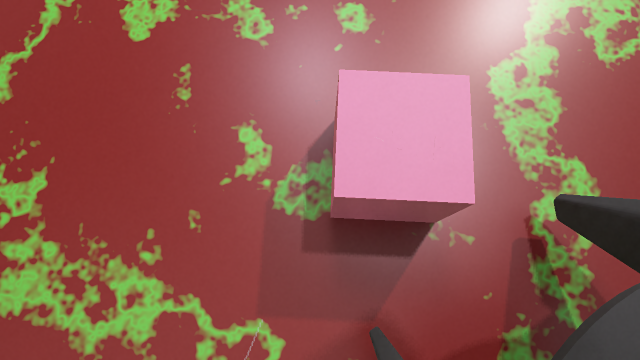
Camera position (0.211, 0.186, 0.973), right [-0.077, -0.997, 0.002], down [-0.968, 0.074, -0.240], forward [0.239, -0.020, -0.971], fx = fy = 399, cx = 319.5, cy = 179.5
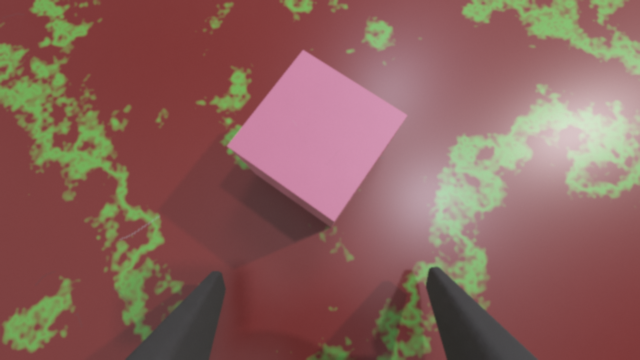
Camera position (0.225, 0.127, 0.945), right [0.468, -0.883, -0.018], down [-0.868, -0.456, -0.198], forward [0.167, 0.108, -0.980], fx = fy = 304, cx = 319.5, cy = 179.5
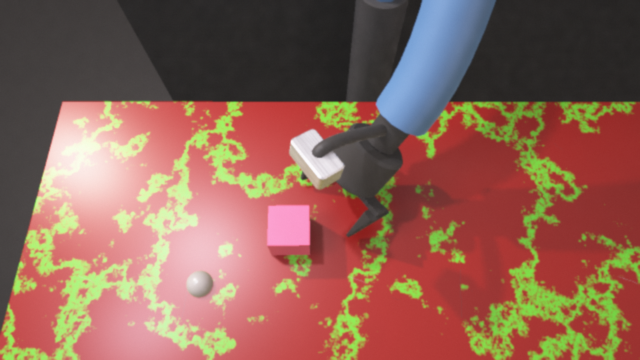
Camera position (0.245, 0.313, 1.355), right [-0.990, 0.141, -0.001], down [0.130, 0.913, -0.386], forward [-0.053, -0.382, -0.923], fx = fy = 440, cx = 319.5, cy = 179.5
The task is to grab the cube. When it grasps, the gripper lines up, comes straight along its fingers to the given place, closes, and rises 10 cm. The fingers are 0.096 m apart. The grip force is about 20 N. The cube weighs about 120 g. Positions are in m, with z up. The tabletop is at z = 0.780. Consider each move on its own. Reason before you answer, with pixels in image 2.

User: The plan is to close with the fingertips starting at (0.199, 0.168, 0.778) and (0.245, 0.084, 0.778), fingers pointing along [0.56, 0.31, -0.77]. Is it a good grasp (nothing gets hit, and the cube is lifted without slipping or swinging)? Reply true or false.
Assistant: Open fingertips: (235, 249) and (414, 245)
Their height above the table: -0.002 m
Way in: a finger hits the table at (231, 270).
Answer: false

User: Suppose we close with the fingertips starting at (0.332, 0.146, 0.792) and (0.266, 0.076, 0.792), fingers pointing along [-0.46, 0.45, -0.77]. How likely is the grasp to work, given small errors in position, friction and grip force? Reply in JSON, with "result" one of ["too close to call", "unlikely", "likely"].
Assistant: Open fingertips: (385, 53) and (453, 216)
Their height above the table: 0.012 m
Way in: clear.
Between the pads: nothing. They close 0.017 m to the side of it.
Answer: {"result": "unlikely"}

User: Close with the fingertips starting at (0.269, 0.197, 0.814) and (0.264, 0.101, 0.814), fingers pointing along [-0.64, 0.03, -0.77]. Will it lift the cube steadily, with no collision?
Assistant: Open fingertips: (238, 86) and (420, 189)
Their height above the table: 0.034 m
Way in: clear.
The fingers overlap it by 0.028 m from their tips.
Width at the pads: 0.052 m
Once gripped, the pads press on it head-on.
Weight: about 120 g
Center of mass: (319, 149)
The pads can hold that.
Answer: Yes

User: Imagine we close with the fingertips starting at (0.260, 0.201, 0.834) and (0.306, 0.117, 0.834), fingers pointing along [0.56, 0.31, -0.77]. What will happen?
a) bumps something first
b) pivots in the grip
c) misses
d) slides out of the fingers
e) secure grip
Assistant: Open fingertips: (202, 76) and (442, 69)
Their height above the table: 0.054 m
Way in: clear.
The fingers overlap it by 0.002 m from their tips.
They meet a corner or a slope.
That's too steep for friction to hold.
Answer: d

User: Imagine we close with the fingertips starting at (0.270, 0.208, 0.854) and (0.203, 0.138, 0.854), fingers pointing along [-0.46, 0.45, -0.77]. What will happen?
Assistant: Open fingertips: (180, 14) and (255, 292)
Their height above the table: 0.074 m
Way in: clear.
Between the pads: nothing. They close 0.029 m to the side of it.
Answer: The fingers miss it, and close on air.
